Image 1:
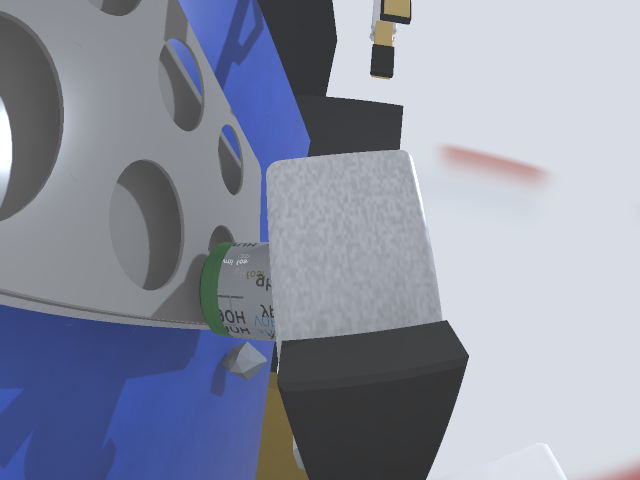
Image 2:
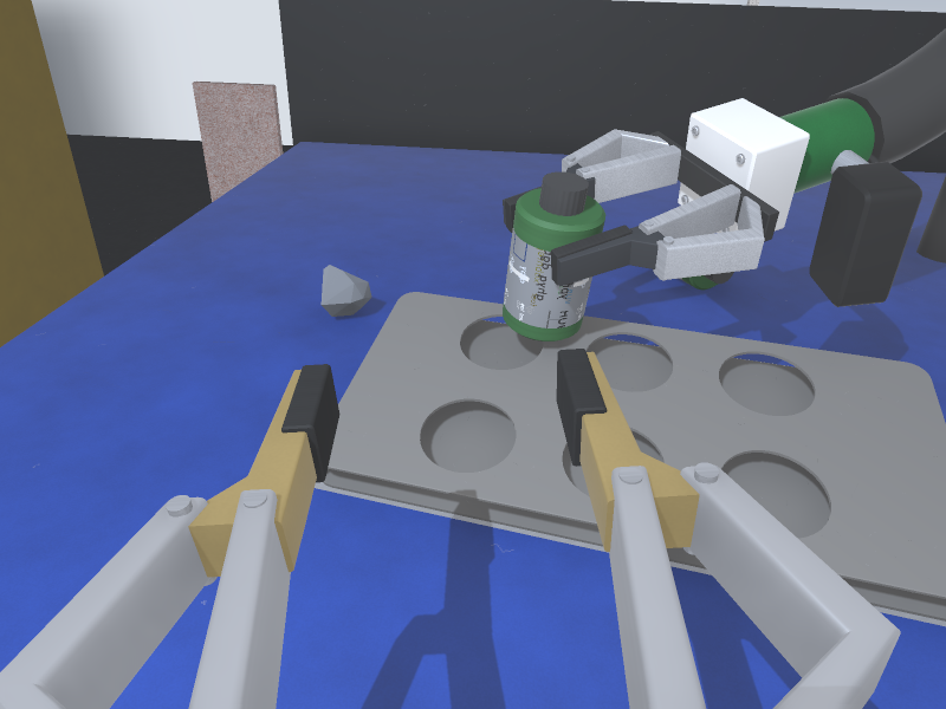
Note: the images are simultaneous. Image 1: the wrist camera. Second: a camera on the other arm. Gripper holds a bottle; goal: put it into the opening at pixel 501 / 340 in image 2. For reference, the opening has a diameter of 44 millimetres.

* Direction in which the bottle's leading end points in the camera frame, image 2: [-0.08, 0.77, 0.63]
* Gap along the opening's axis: 6.2 mm
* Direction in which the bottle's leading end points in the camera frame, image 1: [-0.98, 0.02, 0.18]
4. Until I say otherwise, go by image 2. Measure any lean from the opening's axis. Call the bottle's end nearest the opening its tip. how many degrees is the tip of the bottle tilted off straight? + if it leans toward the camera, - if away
+4°
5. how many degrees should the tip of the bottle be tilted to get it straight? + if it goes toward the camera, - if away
-4°
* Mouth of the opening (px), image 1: [225, 266]
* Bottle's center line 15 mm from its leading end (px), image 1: [251, 290]
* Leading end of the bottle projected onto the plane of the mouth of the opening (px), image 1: [209, 289]
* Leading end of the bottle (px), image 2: [541, 319]
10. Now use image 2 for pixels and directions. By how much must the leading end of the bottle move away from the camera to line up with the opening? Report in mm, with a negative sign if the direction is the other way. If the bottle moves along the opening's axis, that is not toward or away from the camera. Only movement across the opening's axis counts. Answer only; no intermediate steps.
-10.8
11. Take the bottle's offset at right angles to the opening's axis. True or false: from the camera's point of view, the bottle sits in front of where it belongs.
False
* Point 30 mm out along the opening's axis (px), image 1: [280, 263]
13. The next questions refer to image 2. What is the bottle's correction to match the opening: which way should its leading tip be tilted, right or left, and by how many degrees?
Right, 6 degrees
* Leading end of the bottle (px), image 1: [221, 289]
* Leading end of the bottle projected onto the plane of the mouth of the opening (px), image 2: [541, 328]
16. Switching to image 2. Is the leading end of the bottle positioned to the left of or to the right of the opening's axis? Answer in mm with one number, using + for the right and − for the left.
20.7
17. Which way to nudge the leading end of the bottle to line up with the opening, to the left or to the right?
Left
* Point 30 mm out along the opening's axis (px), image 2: [501, 295]
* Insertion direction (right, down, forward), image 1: [-0.99, 0.07, 0.07]
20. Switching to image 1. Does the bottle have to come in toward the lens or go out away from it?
out
